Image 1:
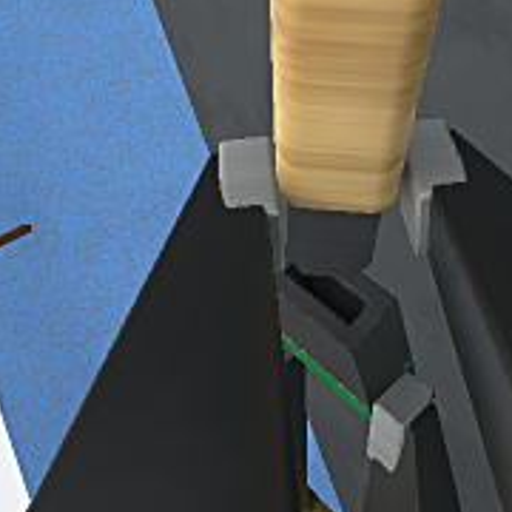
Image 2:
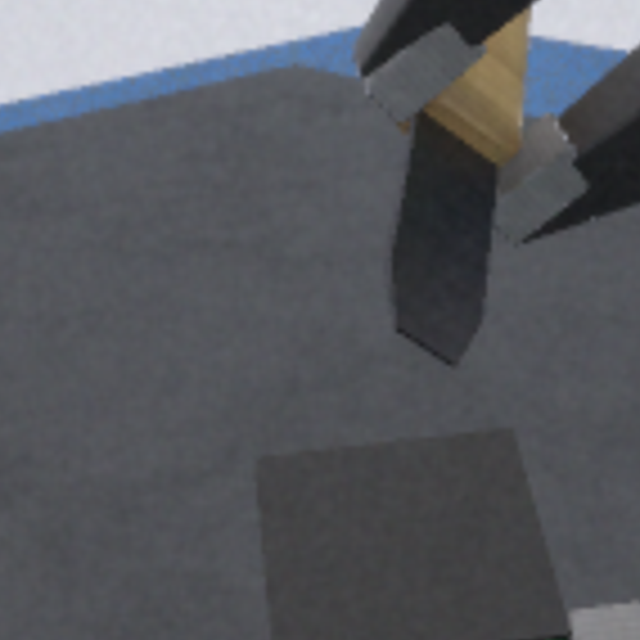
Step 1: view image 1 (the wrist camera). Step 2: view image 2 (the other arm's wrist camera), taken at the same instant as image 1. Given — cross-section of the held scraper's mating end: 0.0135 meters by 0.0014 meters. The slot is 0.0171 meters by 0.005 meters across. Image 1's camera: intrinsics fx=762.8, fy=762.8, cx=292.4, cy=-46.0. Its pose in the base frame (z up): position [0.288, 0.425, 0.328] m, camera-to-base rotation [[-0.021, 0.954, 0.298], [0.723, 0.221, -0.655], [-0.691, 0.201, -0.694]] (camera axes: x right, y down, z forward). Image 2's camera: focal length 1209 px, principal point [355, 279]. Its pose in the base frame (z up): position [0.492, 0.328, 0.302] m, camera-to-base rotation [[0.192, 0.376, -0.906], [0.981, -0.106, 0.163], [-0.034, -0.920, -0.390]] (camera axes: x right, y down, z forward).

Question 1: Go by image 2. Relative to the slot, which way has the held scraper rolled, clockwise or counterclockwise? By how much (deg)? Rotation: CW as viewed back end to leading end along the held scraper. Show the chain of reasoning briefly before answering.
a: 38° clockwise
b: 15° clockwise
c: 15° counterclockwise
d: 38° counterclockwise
Across its leading end, its midline runs from [395, 328] to [455, 367]
Matched to the slot, that would run from [386, 343] to [465, 352]
So it's rolled about 38° counterclockwise
Answer: d

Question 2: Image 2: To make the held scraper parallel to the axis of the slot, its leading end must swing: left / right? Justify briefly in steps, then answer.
Leading end at [425, 347]
30 mm back along its center line: [452, 167]
If it were straight, that would be at [383, 167]
The difference has a component of 67.3 px right
At about 8.07 px/mm, that's 67.3 / 8.07 = 8.3 mm
Its back end leans asin(8.3 / 30) = 16° that way, so its leading end points left
Answer: Right

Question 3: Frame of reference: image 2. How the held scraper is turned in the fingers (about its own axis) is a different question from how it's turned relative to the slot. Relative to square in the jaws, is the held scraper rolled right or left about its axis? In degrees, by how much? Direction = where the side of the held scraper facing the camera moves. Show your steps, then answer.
Across its leading end, its midline runs from [395, 328] to [455, 367]
Square in the fingers, that would run from [401, 324] to [449, 370]
So it's rolled about 11° left
Answer: Left, 11°

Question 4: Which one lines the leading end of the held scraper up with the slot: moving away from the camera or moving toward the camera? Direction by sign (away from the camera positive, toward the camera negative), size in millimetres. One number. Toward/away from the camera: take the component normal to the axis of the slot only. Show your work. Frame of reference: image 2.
Image 2: leading end at [425, 347], slot at [383, 478]
Image 1: leading end at [328, 274], slot at [324, 285]
Let g be the gap along the axis, d the offset away from image 2's camera, and s the offset to the right in image 2
s ≈ 7.1 mm
In image 2 it looks 12.8 mm out along the axis: 0.82 g - 0.57 d + 0.02 s = 12.8
In image 1 it looks 1.3 mm across the axis (right is positive): 0.93 d + 0.37 s = 1.3
Solving: g = 14.4 mm, d = -1.4 mm
Answer: +1.4
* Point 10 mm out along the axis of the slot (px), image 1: [314, 256]
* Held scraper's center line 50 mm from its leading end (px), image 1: [341, 124]
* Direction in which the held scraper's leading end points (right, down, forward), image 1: [0.00, 0.68, 0.74]
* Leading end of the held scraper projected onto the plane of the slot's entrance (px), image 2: [451, 456]
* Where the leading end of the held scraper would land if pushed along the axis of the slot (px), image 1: [342, 317]

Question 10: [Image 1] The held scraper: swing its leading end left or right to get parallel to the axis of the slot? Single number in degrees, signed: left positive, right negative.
-8

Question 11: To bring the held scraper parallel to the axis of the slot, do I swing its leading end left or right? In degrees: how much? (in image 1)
Right, 8°
